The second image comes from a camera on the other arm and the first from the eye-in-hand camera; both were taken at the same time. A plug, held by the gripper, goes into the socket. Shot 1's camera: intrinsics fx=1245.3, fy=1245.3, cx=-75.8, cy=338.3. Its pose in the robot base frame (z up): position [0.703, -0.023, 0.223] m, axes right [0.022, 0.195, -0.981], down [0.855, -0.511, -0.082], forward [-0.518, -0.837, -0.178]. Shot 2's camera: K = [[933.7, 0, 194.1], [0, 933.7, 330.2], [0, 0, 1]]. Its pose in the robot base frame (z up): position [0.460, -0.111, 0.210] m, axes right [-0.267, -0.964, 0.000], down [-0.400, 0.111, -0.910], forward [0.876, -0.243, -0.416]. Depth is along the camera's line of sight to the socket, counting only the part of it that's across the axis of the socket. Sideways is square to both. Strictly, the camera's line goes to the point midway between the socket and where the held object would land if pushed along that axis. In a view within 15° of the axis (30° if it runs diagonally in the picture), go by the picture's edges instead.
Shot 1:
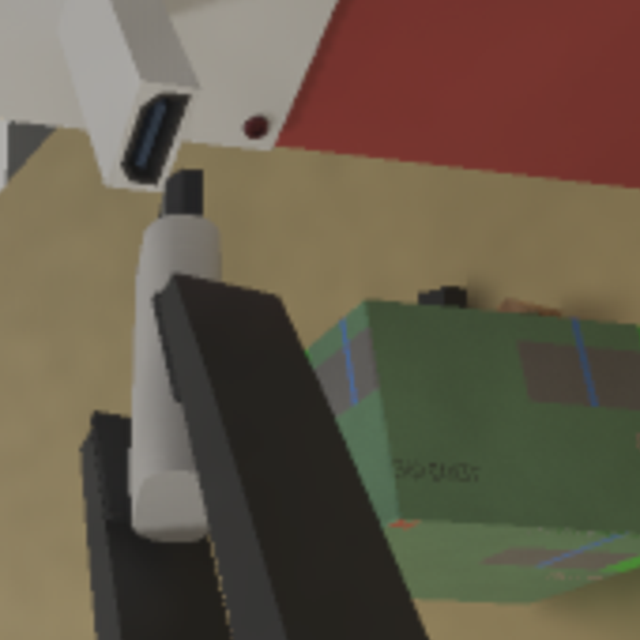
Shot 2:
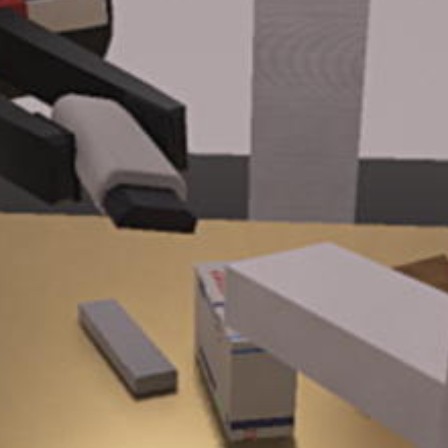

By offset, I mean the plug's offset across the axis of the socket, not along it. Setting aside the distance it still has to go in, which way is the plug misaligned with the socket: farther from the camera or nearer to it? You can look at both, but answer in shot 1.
Nearer
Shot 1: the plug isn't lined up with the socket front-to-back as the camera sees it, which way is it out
forward, toward the camera
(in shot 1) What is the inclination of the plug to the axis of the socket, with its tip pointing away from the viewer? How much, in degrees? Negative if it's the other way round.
-4
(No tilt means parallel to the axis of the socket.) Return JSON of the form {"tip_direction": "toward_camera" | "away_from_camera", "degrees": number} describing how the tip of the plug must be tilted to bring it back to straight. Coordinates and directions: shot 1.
{"tip_direction": "away_from_camera", "degrees": 4}
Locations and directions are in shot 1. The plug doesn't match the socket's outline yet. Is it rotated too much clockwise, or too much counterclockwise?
It's rotated too much counterclockwise.
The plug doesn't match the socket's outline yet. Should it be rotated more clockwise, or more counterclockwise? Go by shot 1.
It should be rotated more clockwise.
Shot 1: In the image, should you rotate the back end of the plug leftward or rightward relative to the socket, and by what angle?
Rightward, 14°
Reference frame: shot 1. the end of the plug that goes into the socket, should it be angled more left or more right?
left
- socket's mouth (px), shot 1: (152, 139)
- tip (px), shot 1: (177, 205)
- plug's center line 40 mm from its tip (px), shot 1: (176, 459)
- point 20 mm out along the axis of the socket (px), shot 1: (182, 219)
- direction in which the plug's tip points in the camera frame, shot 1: [0.13, -0.78, 0.61]
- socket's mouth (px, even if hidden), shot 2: (277, 282)
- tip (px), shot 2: (159, 220)
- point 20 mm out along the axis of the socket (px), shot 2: (205, 244)
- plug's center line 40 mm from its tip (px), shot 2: (95, 129)
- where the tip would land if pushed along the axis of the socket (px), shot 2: (246, 265)
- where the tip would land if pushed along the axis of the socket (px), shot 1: (139, 103)
